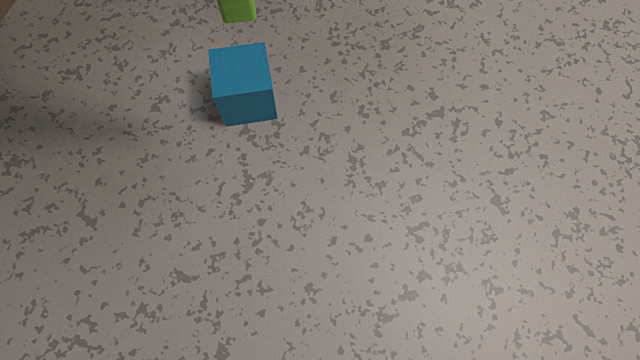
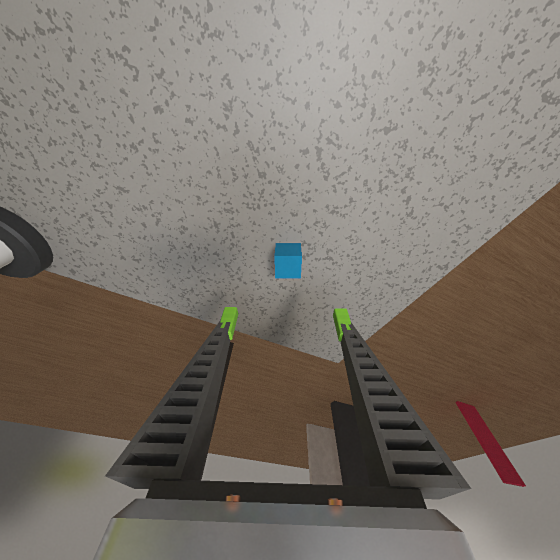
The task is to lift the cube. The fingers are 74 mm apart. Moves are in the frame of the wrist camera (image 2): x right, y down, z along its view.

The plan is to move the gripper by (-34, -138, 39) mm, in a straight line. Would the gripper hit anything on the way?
Yes.
